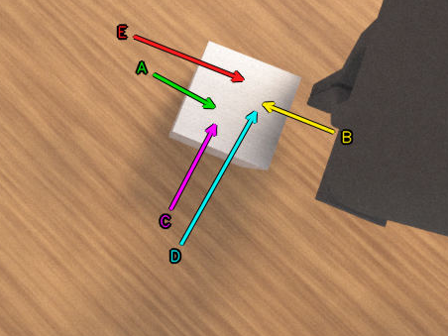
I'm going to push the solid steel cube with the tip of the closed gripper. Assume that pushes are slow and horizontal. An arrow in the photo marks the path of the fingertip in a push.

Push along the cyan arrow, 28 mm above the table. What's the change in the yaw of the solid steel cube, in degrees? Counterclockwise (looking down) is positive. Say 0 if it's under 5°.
28
